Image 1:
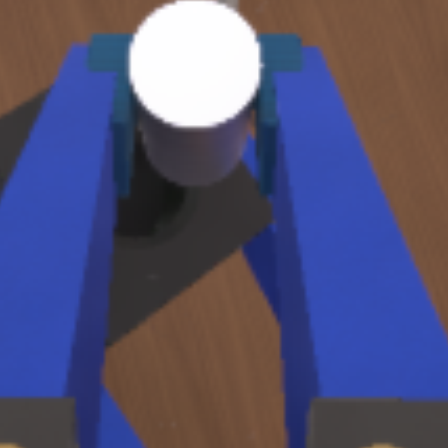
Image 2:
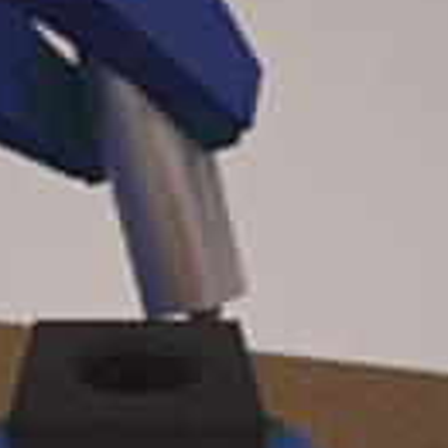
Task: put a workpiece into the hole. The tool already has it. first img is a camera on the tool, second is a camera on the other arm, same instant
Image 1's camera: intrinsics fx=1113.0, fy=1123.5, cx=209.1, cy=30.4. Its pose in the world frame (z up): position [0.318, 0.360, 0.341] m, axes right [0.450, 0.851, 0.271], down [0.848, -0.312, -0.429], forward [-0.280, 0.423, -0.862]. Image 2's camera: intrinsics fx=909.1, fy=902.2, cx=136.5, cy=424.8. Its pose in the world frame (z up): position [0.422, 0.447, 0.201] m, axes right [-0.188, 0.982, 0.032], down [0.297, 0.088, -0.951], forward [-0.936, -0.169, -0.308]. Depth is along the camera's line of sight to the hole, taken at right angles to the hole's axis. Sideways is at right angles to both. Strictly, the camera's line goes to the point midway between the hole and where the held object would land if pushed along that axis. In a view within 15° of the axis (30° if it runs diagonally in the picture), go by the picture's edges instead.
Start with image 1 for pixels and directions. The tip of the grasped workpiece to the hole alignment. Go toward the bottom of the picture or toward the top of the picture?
Down

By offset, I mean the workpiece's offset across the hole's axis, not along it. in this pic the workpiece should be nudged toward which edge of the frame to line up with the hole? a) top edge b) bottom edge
b

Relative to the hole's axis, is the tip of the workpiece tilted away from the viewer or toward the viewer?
Away

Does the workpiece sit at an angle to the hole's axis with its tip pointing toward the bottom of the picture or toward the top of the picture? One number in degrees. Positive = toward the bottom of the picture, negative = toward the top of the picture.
11

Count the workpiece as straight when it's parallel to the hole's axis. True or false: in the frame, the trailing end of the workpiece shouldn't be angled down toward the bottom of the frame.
False

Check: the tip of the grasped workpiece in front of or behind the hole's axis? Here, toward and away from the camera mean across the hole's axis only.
Behind

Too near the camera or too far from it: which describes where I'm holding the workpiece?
Too far from it.
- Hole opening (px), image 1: x=136, y=178
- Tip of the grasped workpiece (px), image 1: x=194, y=135
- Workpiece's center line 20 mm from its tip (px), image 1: x=194, y=104
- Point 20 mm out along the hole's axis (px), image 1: x=173, y=156
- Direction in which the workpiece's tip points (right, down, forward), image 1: [-0.01, 0.31, 0.95]
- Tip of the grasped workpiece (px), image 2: x=195, y=303
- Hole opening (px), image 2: x=139, y=363
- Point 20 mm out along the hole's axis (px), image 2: x=139, y=243
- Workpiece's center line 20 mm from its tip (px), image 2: x=164, y=177
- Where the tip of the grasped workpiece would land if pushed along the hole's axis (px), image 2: x=194, y=361
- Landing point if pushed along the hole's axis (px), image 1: x=175, y=146

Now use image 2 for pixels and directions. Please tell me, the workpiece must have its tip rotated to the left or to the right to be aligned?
To the left.

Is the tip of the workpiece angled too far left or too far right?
Too far right

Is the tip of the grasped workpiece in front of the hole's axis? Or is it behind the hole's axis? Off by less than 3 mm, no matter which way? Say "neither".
neither
